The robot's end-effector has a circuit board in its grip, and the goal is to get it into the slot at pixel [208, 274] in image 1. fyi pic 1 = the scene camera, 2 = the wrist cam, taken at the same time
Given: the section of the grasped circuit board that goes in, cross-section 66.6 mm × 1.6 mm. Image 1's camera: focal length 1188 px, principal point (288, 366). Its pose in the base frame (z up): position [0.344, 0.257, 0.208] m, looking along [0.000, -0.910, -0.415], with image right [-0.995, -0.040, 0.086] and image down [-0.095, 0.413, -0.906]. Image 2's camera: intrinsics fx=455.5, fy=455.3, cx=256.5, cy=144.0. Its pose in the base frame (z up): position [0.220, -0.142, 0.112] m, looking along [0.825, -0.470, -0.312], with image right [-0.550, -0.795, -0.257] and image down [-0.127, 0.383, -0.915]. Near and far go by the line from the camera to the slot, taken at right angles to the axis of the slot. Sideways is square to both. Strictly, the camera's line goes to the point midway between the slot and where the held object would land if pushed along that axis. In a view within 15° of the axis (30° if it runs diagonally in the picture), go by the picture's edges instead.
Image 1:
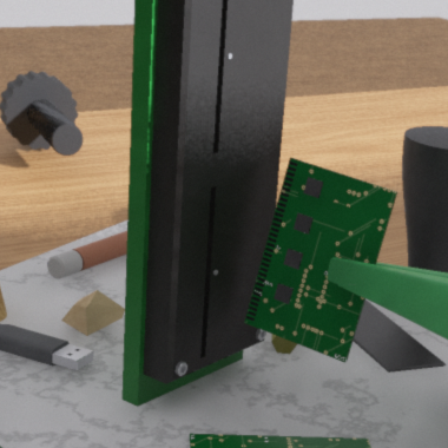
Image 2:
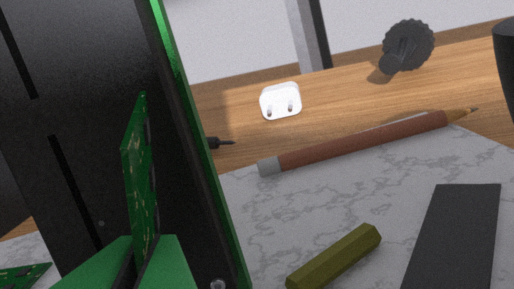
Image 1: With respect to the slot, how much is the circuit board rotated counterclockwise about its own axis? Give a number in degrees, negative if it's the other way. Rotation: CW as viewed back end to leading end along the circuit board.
-14
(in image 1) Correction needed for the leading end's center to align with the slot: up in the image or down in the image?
Down
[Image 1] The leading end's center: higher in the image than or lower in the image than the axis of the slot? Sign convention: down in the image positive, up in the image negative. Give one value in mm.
-19
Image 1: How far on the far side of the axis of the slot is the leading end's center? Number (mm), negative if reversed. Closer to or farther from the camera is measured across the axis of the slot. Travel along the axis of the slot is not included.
+22
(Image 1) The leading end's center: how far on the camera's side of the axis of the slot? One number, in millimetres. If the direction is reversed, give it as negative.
-22
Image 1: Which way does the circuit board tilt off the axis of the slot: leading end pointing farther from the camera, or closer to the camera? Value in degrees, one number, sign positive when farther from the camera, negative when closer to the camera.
-8
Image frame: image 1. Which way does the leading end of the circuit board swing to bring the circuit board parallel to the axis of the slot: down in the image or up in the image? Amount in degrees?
Down, 1°
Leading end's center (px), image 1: (267, 241)
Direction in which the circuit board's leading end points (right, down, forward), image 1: [-0.86, -0.35, 0.38]
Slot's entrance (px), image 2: (90, 225)
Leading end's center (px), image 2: (154, 191)
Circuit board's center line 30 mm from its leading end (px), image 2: (146, 244)
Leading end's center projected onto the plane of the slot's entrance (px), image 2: (157, 184)
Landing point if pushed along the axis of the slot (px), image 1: (255, 237)
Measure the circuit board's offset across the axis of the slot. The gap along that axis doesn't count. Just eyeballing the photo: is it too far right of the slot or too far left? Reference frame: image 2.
It's too far right.
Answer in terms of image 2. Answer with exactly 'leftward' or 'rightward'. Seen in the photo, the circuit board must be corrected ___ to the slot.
leftward
